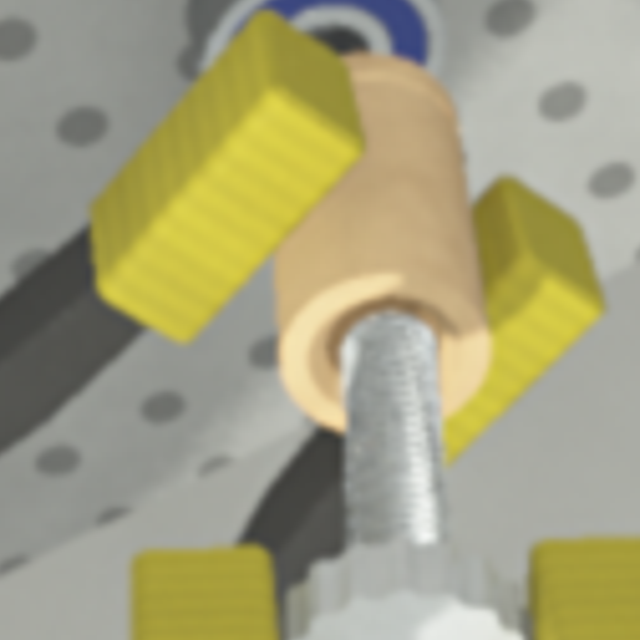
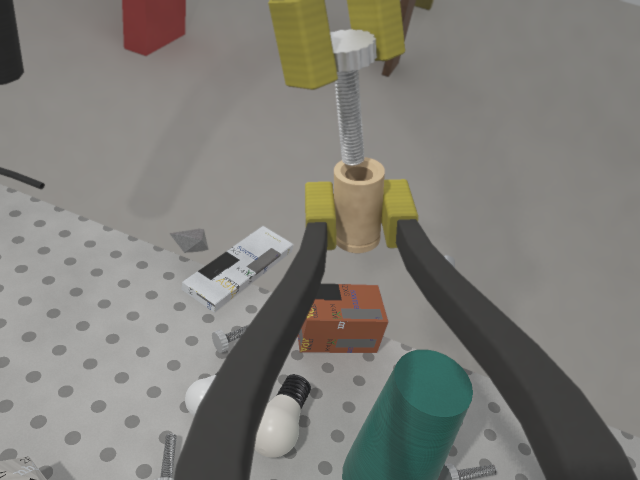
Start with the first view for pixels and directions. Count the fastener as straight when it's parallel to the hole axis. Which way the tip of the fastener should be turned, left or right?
It should be turned to the left.

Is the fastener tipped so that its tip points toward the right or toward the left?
Its tip points toward the right.

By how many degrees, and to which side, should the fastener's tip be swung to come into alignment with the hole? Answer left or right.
2.1 degrees, left

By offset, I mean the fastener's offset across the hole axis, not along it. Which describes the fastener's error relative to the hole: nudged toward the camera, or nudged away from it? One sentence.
It's nudged toward the camera.

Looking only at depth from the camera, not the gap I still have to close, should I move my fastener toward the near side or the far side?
Toward the far side.

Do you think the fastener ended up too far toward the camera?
Yes

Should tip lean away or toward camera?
toward

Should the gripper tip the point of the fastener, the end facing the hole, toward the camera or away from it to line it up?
Toward the camera

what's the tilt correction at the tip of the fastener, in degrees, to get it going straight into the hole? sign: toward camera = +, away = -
+4.9°
